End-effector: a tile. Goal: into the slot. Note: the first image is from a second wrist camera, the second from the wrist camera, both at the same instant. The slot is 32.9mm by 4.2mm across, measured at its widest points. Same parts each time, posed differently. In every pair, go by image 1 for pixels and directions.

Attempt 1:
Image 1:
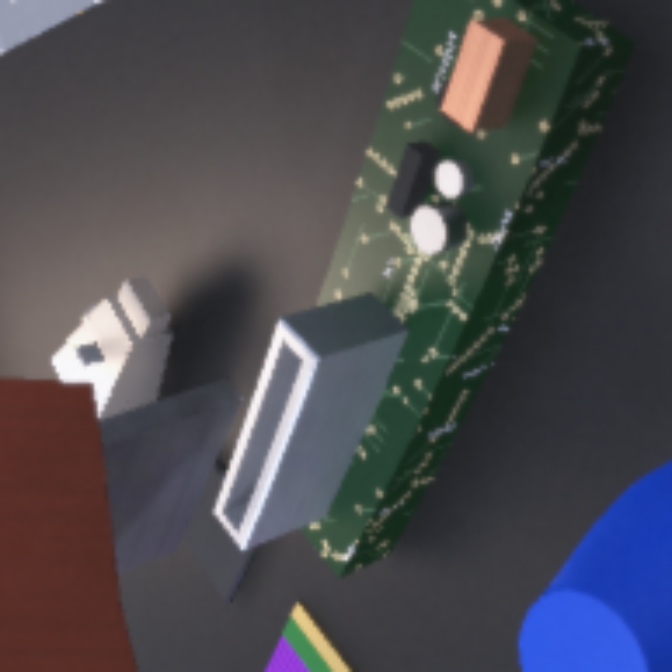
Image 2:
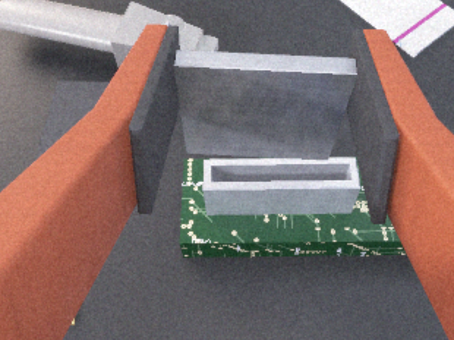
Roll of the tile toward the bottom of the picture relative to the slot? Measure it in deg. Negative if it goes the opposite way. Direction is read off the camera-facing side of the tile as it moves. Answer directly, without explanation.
3
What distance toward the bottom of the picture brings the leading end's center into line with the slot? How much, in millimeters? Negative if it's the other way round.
-0.8
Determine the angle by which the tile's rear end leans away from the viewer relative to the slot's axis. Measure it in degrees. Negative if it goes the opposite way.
-3
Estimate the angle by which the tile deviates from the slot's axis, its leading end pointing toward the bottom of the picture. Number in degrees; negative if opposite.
-1
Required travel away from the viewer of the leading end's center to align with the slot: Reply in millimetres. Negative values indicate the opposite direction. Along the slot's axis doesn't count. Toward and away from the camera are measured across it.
-6.1
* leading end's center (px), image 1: [200, 470]

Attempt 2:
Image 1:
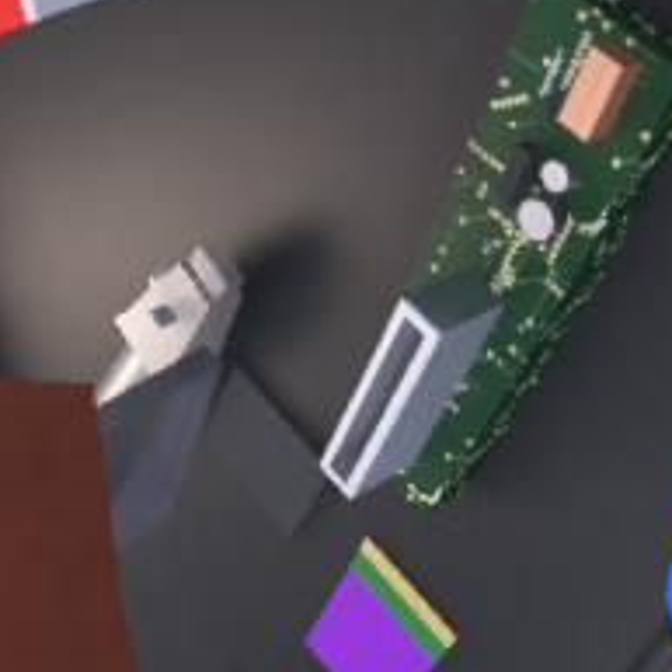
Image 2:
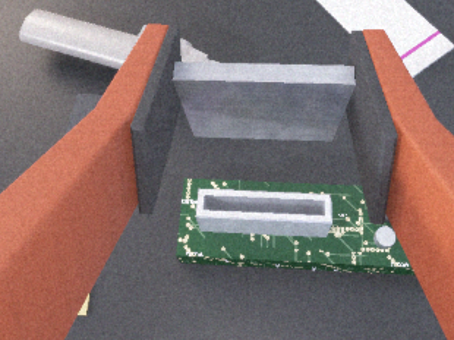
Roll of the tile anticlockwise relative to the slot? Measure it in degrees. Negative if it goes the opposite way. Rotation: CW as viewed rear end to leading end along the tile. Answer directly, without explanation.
0
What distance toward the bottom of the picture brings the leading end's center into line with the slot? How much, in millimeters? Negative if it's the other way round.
7.5
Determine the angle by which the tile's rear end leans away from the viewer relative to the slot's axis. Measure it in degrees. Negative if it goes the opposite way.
-3
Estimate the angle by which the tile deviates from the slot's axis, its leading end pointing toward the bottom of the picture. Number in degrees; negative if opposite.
-6
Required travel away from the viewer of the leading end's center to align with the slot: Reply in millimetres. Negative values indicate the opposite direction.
-4.6
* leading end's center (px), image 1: [185, 437]
